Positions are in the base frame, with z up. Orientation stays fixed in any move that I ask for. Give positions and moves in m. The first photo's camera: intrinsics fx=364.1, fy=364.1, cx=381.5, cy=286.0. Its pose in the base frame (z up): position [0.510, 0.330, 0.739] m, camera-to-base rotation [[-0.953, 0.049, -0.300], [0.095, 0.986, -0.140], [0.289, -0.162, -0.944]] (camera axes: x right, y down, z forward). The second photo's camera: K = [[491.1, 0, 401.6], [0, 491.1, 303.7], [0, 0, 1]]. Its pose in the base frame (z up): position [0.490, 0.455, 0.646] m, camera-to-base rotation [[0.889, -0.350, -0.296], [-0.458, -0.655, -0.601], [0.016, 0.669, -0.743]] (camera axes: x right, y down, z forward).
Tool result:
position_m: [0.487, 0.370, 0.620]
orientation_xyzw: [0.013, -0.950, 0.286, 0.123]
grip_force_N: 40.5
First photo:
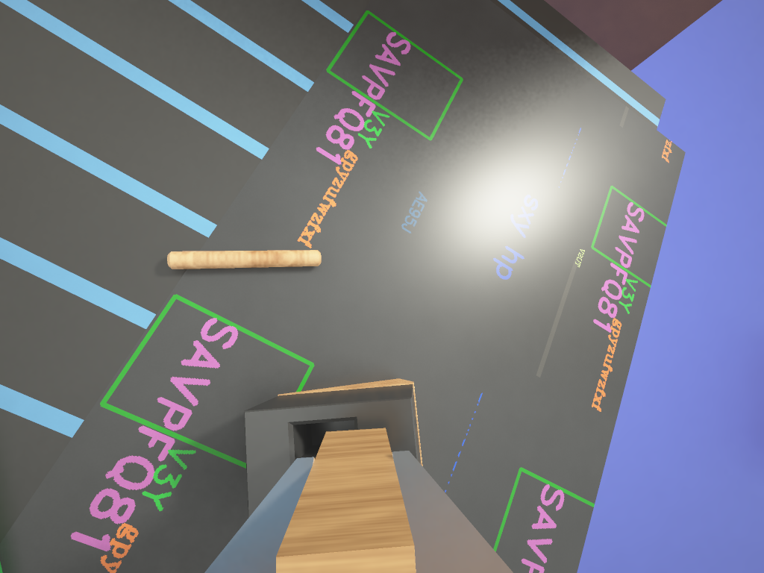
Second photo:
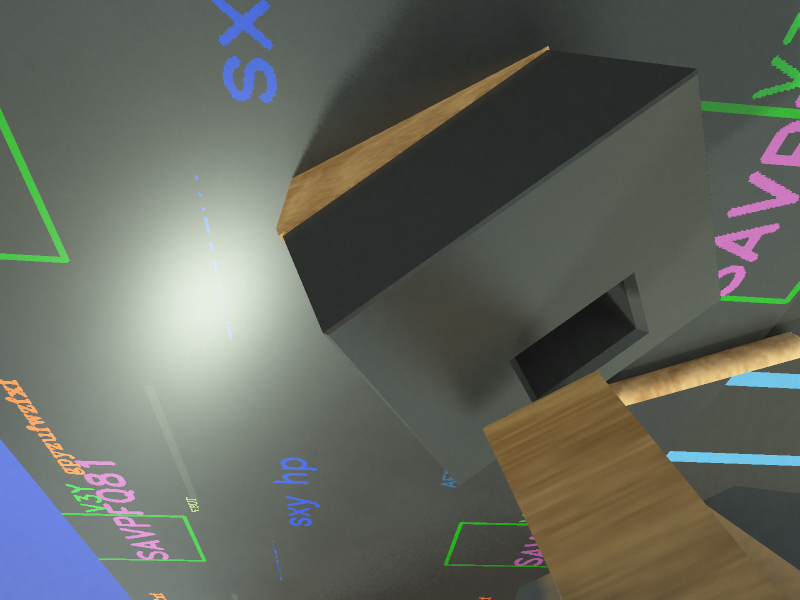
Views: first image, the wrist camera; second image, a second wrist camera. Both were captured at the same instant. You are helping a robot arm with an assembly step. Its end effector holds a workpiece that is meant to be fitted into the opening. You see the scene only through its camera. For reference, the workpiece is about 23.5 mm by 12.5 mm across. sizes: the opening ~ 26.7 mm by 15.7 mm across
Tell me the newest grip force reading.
40.5 N
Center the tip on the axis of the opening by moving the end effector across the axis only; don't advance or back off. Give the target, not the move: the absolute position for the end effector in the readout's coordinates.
[0.501, 0.370, 0.614]
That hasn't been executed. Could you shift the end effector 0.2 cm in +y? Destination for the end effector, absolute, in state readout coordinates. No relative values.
[0.487, 0.372, 0.620]
